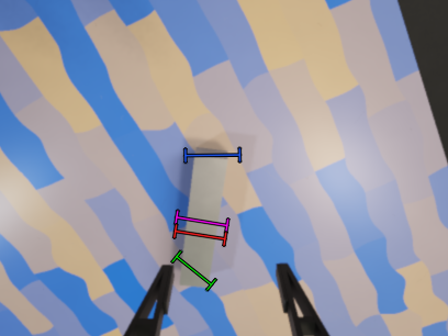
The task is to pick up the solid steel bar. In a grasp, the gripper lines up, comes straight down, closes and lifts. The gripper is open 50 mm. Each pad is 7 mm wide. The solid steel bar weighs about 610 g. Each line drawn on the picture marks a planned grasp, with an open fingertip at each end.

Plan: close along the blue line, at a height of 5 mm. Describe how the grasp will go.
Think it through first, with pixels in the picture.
Open fingertips: (185, 155) and (239, 154)
Way in: clear.
The fingers overlap it by 13 mm from their tips.
Width at the pads: 30 mm
Once gripped, the pads press on it about 5° from head-on.
Weight: about 610 g
Center of mass: (202, 220), 70 mm horizontally from the middle of where it's gripped
That's more twist than the pads can resist.
Answer: It swings in the fingers, since they grip too far from its center of mass.
